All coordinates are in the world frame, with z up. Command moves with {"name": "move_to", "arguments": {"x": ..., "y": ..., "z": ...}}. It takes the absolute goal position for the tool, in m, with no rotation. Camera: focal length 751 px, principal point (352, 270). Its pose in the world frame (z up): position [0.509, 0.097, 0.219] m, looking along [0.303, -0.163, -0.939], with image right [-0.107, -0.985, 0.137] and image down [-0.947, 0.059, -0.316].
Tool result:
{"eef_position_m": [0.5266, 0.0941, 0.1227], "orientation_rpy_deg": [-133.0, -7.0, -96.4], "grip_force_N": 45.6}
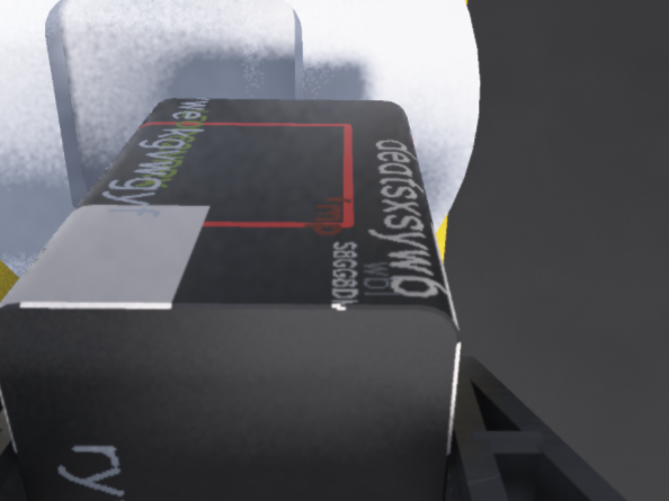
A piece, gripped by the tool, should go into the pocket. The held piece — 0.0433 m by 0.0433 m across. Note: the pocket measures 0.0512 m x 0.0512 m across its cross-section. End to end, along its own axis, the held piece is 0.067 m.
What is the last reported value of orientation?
[-133.0, -7.0, -96.4]
